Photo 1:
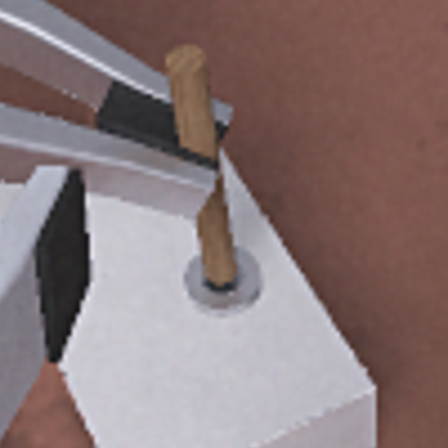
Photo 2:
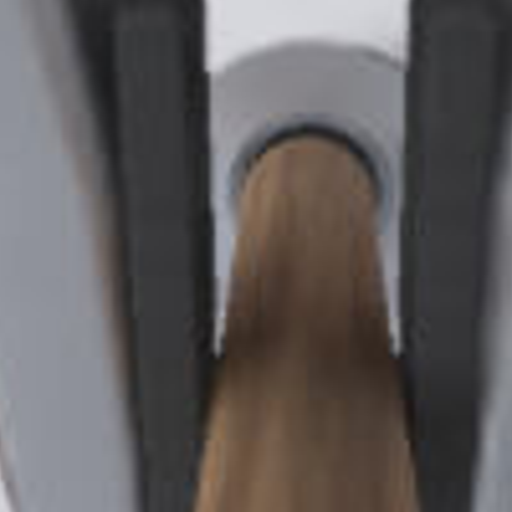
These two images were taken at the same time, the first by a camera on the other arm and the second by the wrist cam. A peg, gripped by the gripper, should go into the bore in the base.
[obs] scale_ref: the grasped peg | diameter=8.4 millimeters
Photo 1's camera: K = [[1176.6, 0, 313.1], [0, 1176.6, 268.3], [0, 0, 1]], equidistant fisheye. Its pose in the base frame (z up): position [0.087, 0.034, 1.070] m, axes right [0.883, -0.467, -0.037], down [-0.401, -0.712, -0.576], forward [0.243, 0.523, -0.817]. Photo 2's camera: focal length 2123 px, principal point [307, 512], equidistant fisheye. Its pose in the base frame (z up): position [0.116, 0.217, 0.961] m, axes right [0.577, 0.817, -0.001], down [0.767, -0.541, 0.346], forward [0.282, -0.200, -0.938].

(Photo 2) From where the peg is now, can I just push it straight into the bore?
Yes. It's lined up and straight, so guide it straight in.
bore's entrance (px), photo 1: [222, 276]
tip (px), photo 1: [220, 270]
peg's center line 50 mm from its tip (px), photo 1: [198, 139]
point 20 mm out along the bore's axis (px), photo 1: [214, 229]
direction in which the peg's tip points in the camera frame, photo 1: [0.04, 0.58, 0.82]
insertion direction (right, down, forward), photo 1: [0.04, 0.58, 0.82]
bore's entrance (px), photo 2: [310, 194]
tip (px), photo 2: [307, 202]
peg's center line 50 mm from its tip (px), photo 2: [307, 451]
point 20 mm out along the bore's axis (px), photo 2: [311, 265]
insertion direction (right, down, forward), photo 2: [0.00, -0.35, 0.94]
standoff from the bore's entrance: 3 mm
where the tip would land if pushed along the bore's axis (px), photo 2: [307, 192]
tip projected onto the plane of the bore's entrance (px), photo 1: [222, 277]
